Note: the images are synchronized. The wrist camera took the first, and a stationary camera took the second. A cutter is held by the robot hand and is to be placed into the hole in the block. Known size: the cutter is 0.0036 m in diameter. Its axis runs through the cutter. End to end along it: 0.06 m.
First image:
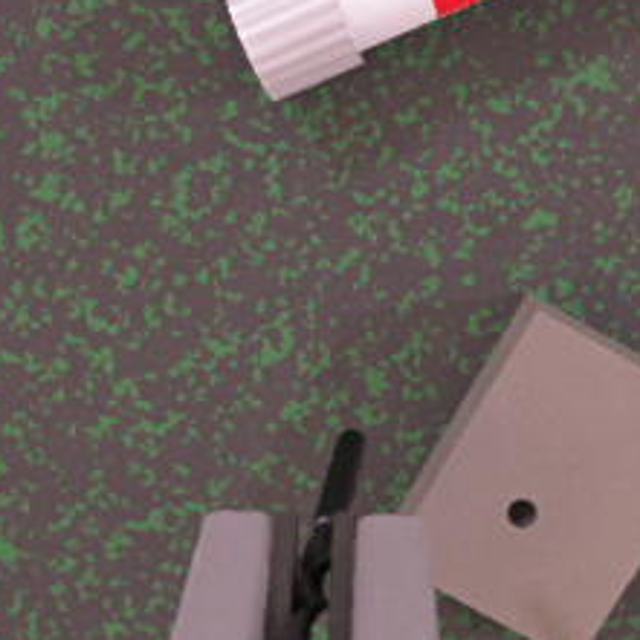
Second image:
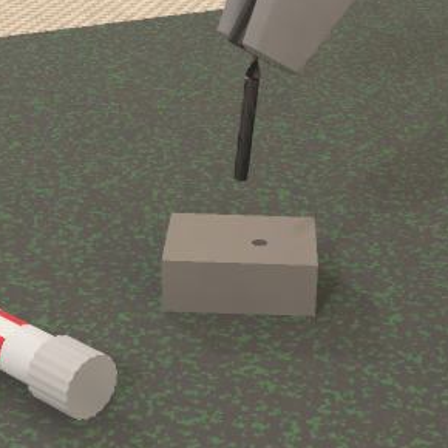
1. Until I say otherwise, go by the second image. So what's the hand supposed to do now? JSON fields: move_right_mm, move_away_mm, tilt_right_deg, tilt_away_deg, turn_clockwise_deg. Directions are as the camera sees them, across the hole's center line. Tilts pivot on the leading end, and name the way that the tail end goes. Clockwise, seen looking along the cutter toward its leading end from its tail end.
{"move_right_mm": 5.7, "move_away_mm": 29.6, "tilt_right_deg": -5, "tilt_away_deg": 0, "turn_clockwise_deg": 0}
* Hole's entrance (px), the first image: [522, 513]
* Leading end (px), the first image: [351, 442]
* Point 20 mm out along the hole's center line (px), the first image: [534, 562]
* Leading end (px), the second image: [240, 179]
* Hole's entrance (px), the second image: [259, 242]
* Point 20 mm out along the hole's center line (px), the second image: [261, 178]
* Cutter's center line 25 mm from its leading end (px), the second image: [251, 84]
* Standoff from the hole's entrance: 31.6 mm
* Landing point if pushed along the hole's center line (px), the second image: [237, 290]
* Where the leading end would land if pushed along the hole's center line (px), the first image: [362, 384]
